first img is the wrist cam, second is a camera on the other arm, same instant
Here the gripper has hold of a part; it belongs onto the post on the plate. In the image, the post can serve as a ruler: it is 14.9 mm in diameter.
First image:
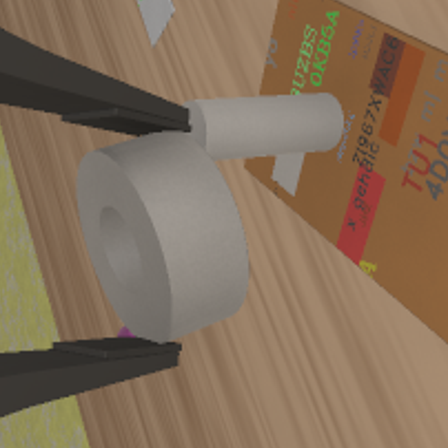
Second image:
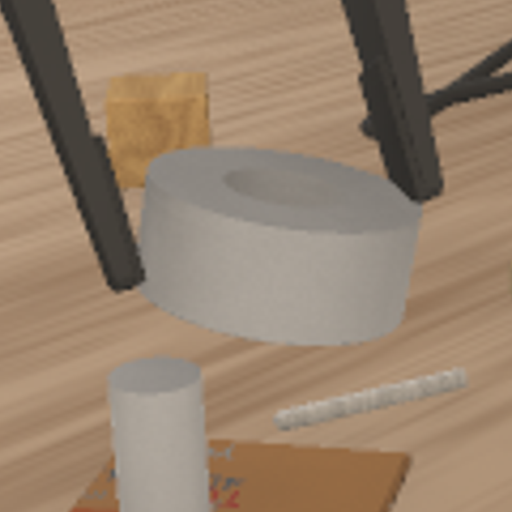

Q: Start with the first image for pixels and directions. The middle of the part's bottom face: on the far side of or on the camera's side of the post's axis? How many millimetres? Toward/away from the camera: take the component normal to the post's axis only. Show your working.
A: The first image: leading end at (193,224), post at (191,131)
The second image: leading end at (269,295), post at (154,375)
Let g be the gap along the axis, d the offset away from the first image's camera, and s the offset downward in the first image
s ≈ 21.6 mm
In the first image it looks 0.9 mm out along the axis: 0.88 g + 0.48 d - 0.03 s = 0.9
In the second image it looks 11.7 mm out along the axis: 0.92 g - 0.39 d + 0.06 s = 11.7
Solving: g = 7.1 mm, d = -9.9 mm
=> Camera's side, 9.9 mm
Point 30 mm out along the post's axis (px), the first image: (73,140)
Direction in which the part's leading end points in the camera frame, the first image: [0.88, -0.31, 0.37]
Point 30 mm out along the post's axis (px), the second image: (140,194)
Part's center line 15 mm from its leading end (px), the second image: (282,208)
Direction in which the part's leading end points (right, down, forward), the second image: [-0.16, 0.92, 0.37]
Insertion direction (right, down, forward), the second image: [0.03, 0.92, 0.40]
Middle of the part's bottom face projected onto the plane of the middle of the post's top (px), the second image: (271,335)
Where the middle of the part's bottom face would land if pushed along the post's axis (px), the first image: (220,221)
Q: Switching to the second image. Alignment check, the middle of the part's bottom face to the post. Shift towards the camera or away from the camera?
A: Towards
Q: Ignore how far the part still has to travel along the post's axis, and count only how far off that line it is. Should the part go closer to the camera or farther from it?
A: Closer
